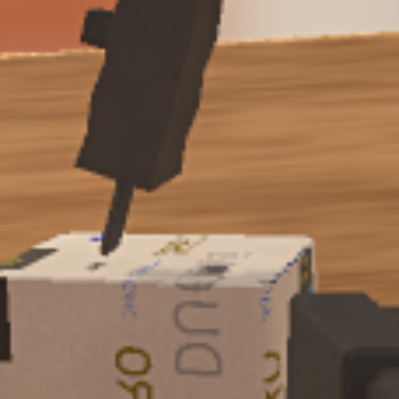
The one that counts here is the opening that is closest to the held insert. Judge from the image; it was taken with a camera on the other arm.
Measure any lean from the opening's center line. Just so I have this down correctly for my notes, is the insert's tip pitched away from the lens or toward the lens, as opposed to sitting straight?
Away

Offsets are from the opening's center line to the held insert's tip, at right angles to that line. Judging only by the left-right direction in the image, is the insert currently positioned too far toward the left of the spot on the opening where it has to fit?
No

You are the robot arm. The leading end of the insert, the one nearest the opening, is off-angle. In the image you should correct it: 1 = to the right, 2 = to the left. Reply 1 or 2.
1

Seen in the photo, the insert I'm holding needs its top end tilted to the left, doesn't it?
Yes
